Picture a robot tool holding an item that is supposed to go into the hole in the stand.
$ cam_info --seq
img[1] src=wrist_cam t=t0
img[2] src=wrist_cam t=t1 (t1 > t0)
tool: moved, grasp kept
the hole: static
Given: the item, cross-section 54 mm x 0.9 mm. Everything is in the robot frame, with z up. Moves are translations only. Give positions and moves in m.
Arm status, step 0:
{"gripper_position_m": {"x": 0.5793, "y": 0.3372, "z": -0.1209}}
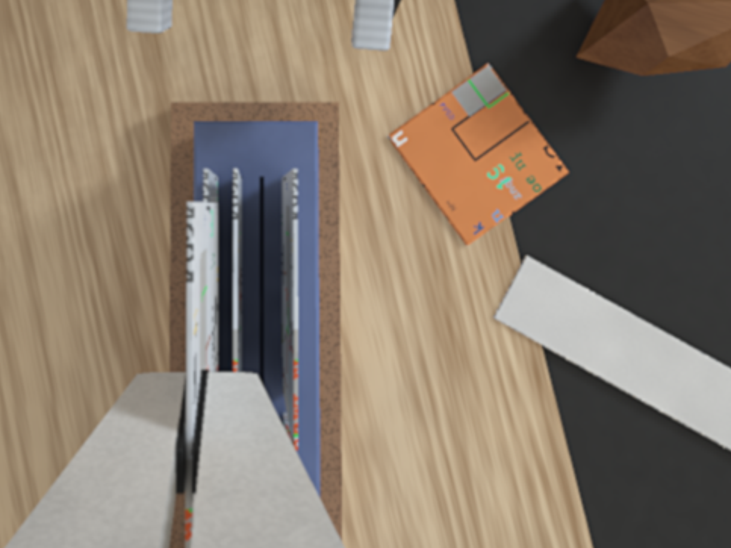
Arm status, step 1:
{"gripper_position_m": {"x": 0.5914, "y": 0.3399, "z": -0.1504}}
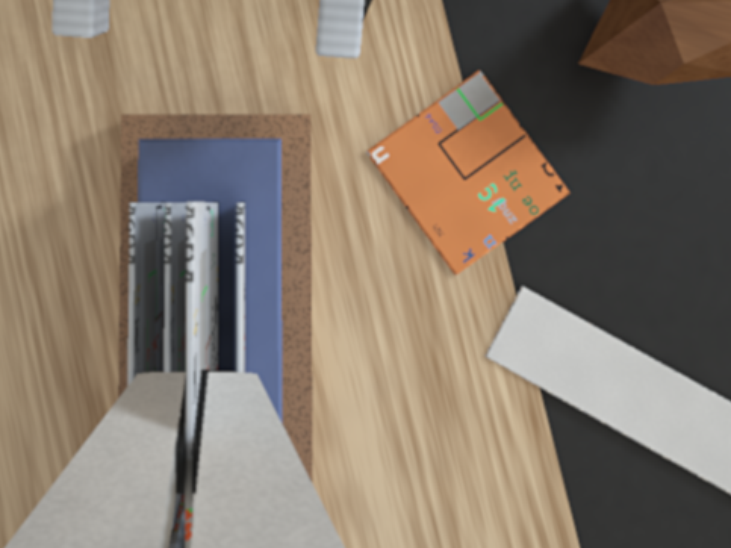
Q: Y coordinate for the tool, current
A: 0.3399
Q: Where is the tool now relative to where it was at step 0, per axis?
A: {"x": 0.0121, "y": 0.0027, "z": -0.0295}
